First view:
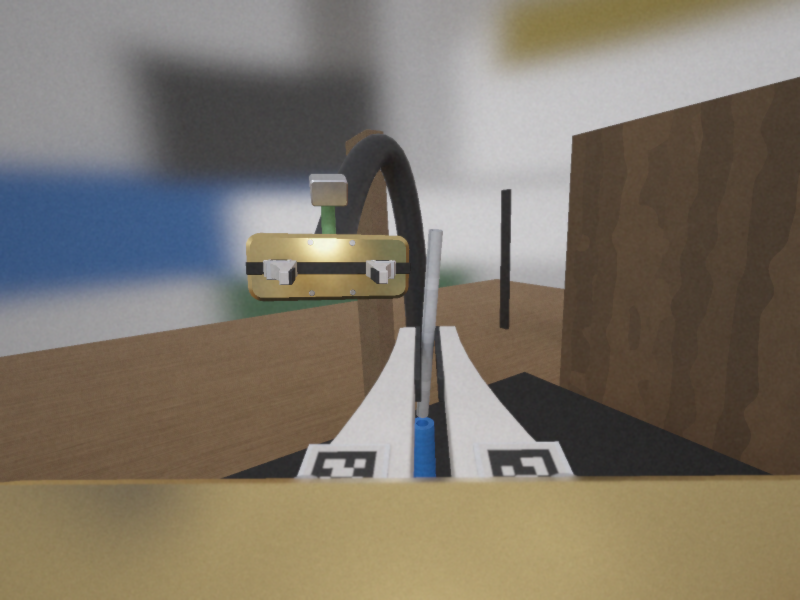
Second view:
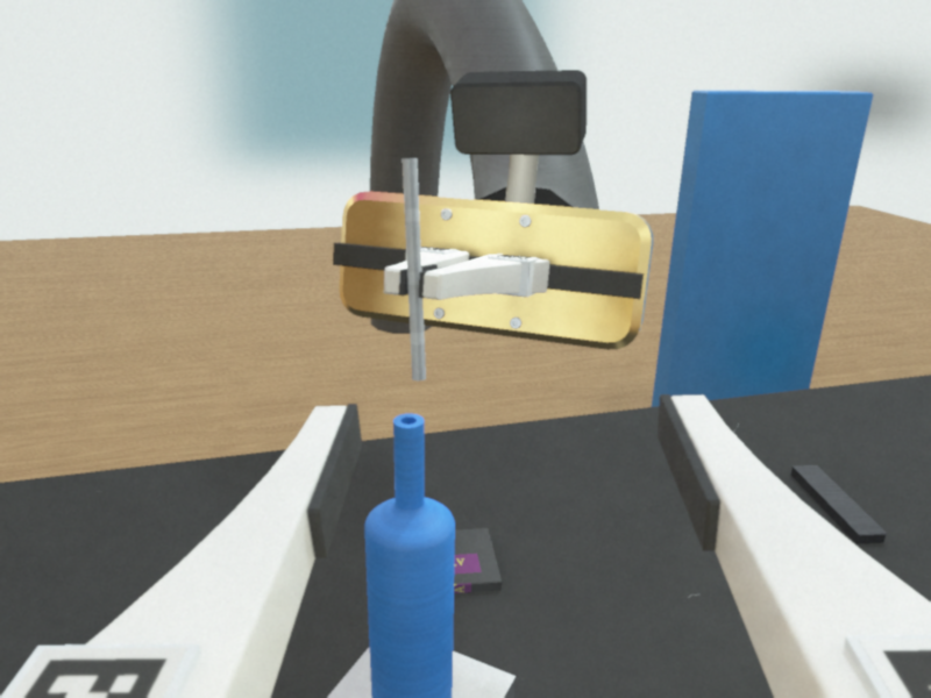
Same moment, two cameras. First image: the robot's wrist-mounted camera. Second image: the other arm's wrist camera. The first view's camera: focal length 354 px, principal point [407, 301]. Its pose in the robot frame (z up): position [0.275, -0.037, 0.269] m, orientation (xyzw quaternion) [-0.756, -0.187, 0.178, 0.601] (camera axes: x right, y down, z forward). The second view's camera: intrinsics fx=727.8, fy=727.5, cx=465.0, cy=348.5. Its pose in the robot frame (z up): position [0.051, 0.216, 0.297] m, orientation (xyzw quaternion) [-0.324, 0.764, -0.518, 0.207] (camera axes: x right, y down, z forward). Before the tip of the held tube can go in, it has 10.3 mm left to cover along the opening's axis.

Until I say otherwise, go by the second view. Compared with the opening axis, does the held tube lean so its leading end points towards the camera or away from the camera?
Towards
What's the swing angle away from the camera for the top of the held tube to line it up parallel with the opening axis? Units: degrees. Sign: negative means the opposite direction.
-10
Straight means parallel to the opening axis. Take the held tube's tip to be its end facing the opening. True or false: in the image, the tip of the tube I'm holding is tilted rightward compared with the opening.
True
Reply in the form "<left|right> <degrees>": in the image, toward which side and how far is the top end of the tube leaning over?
left 2
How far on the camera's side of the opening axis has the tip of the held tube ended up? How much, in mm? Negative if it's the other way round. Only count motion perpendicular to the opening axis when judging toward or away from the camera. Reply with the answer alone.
-10
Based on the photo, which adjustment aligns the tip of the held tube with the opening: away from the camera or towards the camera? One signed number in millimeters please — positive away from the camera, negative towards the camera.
-10
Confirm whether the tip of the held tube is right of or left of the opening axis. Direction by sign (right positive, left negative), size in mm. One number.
4
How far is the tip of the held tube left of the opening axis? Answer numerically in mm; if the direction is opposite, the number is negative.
-4
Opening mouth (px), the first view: [422, 423]
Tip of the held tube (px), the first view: [422, 413]
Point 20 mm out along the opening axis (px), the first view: [420, 378]
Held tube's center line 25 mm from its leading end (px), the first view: [426, 357]
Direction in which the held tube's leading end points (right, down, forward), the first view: [-0.05, 0.93, 0.36]
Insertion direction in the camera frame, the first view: [0.04, 0.98, 0.21]
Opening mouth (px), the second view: [408, 420]
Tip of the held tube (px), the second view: [419, 378]
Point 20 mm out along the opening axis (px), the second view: [408, 363]
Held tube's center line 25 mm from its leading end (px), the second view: [415, 304]
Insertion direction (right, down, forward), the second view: [-0.02, 0.93, 0.38]
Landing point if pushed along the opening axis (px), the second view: [419, 406]
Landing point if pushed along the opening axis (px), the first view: [423, 437]
